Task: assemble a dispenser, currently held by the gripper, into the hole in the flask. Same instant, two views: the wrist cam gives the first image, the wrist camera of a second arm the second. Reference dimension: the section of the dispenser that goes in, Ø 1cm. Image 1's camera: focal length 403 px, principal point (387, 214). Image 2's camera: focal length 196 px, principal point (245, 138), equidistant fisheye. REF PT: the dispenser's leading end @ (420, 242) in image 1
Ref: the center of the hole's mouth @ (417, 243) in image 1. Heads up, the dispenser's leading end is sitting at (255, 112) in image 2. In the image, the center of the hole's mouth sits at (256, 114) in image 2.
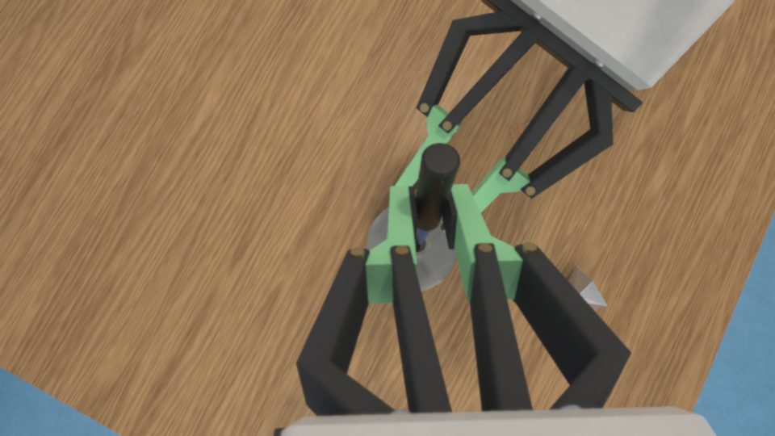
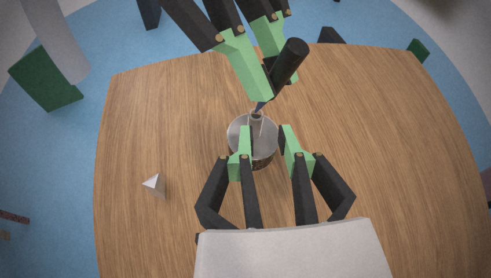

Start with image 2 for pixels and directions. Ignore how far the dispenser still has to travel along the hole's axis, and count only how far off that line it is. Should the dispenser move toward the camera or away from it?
away
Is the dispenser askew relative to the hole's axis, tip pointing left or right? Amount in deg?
12 degrees left
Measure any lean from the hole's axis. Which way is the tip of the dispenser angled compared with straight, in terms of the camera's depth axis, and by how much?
Away from the camera, 10°
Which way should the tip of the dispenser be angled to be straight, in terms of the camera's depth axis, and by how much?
Toward the camera, 10°
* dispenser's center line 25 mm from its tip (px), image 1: (424, 227)
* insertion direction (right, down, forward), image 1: [-0.01, 0.12, 0.99]
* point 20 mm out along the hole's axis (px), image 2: (257, 101)
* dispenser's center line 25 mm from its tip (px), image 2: (262, 100)
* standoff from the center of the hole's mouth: 4.6 mm
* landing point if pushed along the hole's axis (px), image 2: (255, 115)
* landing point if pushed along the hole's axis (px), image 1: (419, 243)
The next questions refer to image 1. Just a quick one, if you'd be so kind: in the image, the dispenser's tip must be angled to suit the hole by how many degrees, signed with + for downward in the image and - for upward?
-15°
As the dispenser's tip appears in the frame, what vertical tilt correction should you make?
Tip tilted up
